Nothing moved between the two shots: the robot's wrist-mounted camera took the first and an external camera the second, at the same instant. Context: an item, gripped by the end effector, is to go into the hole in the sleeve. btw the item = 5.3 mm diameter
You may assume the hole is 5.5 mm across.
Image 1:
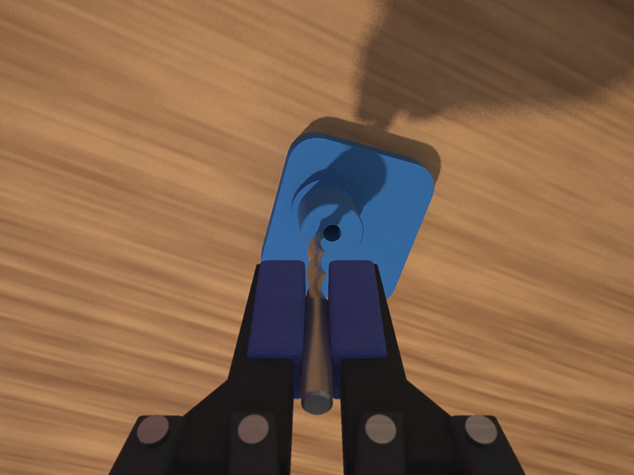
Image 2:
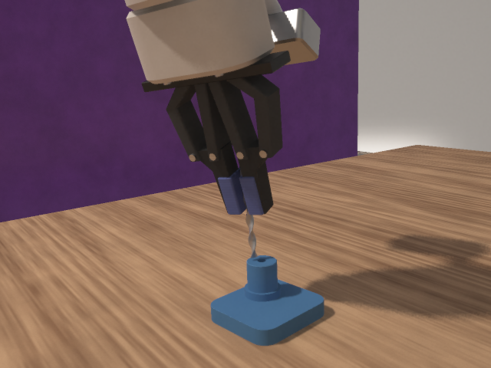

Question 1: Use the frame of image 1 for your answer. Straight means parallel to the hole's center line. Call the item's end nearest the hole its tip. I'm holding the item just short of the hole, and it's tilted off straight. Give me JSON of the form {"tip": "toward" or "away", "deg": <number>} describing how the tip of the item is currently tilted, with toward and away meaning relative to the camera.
{"tip": "away", "deg": 2.0}
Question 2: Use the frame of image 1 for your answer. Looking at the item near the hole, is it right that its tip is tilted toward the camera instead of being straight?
No
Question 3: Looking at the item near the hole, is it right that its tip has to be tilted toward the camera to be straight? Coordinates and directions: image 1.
Yes
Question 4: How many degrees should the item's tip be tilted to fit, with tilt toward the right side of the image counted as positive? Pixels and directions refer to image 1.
-4.9°
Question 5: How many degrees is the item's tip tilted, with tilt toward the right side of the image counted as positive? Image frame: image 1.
4.9°
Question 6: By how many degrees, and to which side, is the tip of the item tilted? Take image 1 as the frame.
4.9° to the right
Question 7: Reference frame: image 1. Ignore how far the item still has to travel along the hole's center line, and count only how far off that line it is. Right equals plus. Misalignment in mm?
-5.0 mm
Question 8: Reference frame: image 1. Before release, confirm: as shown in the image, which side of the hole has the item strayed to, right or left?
Left
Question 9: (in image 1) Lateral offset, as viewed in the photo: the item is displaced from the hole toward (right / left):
Left
